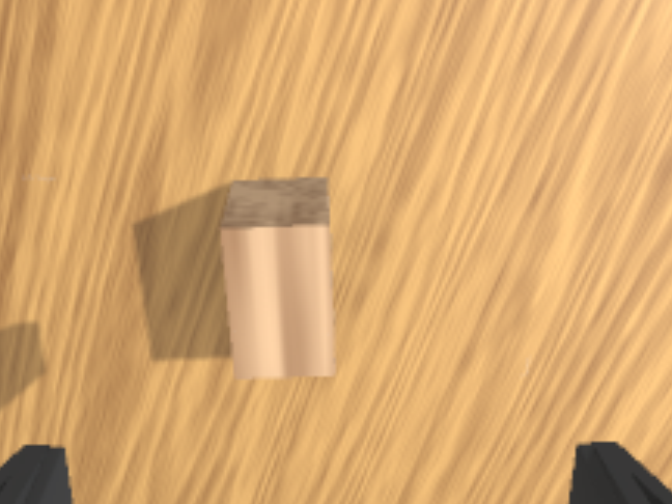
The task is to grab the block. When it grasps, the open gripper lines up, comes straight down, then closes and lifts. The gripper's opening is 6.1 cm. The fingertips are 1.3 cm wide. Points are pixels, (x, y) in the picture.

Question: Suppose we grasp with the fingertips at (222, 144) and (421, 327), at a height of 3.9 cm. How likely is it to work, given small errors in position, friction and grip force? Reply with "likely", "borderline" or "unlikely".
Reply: unlikely
